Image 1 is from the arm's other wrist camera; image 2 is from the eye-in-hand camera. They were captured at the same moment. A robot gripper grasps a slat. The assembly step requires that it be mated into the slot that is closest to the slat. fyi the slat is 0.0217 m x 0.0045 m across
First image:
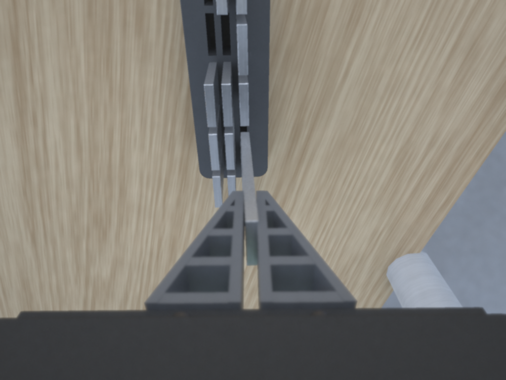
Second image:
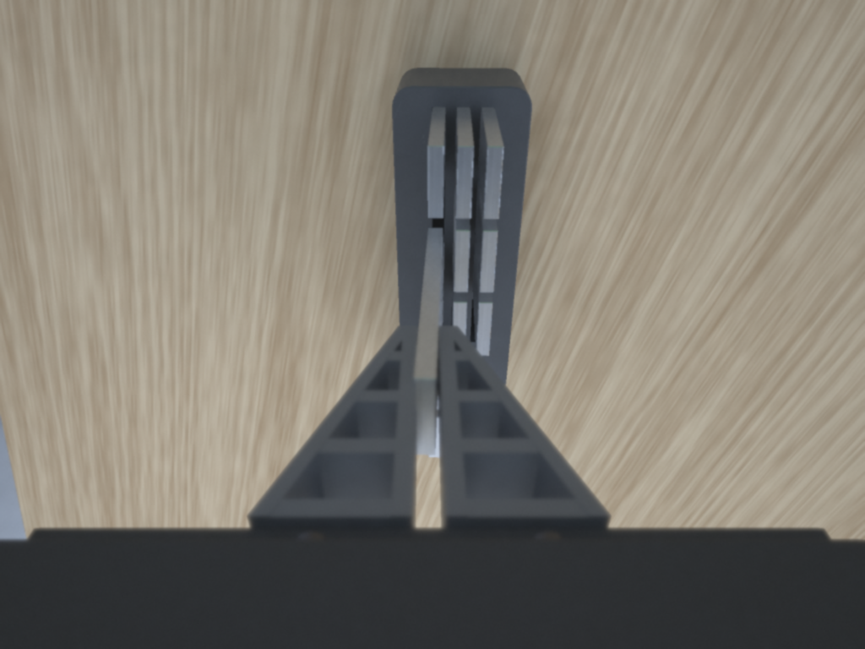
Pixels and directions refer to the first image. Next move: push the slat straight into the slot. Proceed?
Yes. It's lined up and straight, so slide it straight in.
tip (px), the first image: (245, 150)
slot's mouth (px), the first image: (243, 120)
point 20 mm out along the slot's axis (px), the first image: (244, 133)
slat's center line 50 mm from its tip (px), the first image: (249, 205)
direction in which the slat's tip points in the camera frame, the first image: [-0.04, -0.55, 0.83]
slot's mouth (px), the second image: (438, 207)
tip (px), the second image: (435, 259)
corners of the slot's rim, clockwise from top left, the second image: (432, 179), (445, 179), (444, 234), (431, 234)
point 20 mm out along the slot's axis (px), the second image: (437, 229)
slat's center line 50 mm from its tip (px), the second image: (429, 353)
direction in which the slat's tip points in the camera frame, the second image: [0.04, -0.55, 0.84]
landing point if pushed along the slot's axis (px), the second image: (438, 207)
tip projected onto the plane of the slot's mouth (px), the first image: (243, 120)
